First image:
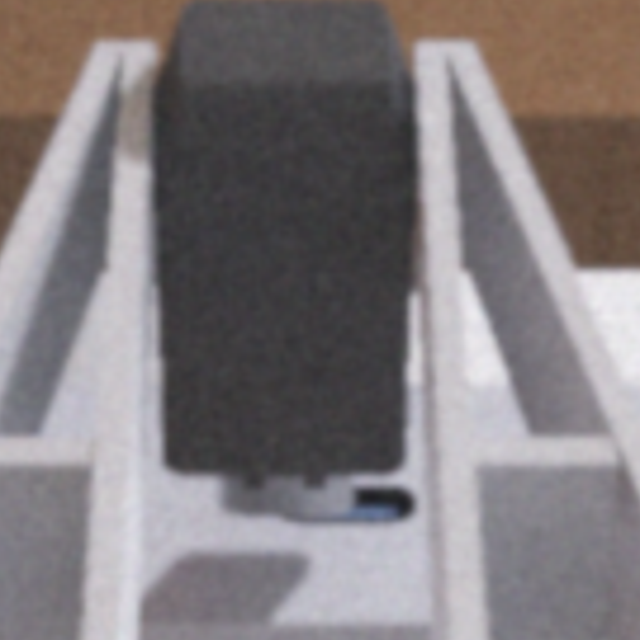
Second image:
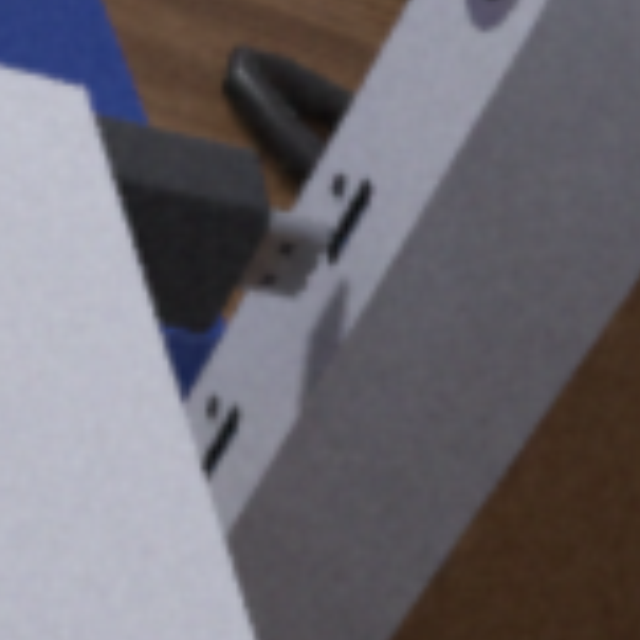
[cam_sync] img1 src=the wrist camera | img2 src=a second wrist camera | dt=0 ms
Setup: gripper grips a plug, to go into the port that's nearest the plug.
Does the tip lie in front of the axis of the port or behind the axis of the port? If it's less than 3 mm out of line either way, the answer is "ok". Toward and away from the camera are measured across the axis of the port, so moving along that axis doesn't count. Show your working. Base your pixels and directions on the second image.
The second image: tip at [312, 261], port at [348, 222]
The first image: tip at [284, 502], port at [344, 503]
Let g be the gap along the axis, d the offset away from the second image's camera, and s the offset downward in the second image
s ≈ 3.8 mm
In the second image it looks 2.1 mm out along the axis: 0.93 g + 0.38 d = 2.1
In the first image it looks -3.6 mm across the axis (right is positive): -0.67 d - 0.75 s = -3.6
Solving: g = 1.8 mm, d = 1.1 mm
So: ok
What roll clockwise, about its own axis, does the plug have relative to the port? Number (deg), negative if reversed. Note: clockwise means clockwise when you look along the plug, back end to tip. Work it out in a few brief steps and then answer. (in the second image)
Across its tip, its midline runs from [293, 295] to [333, 226]
Matched to the port, that would run from [293, 295] to [333, 226]
So it's rolled about 0°
So: 0
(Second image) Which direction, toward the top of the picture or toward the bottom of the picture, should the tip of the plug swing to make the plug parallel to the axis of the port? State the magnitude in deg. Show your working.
Tip at [312, 261]
10 mm back along its center line: [199, 236]
If it were straight, that would be at [199, 233]
The difference has a component of 3.0 px toward the bottom of the picture
At about 12.53 px/mm, that's 3.0 / 12.53 = 0.2 mm
Its back end leans asin(0.2 / 10) = 1° that way, so its tip points toward the top of the picture
So: 1° down
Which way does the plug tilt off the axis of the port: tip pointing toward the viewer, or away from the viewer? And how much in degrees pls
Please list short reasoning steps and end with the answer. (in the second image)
Tip at [312, 261]
10 mm back along its center line: [199, 236]
If it were straight, that would be at [199, 233]
The difference has a component of 1.2 px toward the viewer
At about 3.97 px/mm, that's 1.2 / 3.97 = 0.3 mm
Its back end leans asin(0.3 / 10) = 2° that way, so its tip points away from the viewer
So: 2° away
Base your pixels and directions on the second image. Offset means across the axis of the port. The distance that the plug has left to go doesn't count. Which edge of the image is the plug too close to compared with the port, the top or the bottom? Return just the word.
bottom
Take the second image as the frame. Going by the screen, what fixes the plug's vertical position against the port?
Bring it higher
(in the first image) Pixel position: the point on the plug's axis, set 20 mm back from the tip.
[284, 270]
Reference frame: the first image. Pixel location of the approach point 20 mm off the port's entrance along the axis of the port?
[348, 265]
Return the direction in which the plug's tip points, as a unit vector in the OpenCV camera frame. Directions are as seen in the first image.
[0.00, 0.82, 0.57]
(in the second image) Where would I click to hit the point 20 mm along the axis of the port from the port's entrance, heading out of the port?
[119, 163]
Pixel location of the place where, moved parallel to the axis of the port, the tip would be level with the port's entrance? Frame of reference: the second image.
[333, 266]
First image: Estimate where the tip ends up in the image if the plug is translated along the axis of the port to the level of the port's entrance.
[284, 523]
